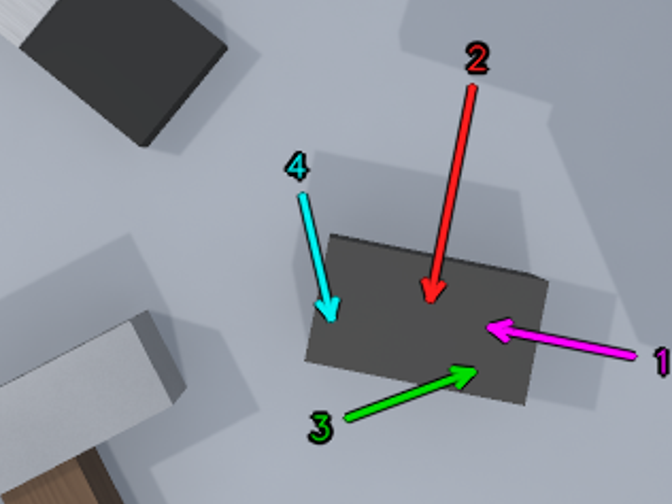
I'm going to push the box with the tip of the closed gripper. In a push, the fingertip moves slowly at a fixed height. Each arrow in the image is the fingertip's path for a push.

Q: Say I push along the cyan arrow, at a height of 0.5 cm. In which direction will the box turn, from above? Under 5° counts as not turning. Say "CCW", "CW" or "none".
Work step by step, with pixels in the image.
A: The push goes from (302, 195) to (331, 318).
In the image, it goes mostly down.
The center of mass is at (422, 315). Projected to the push's height, it's at (420, 311).
The push's line passes left of the center of mass.
Pushing down, left of the center of mass, turns it counterclockwise.
Answer: CCW
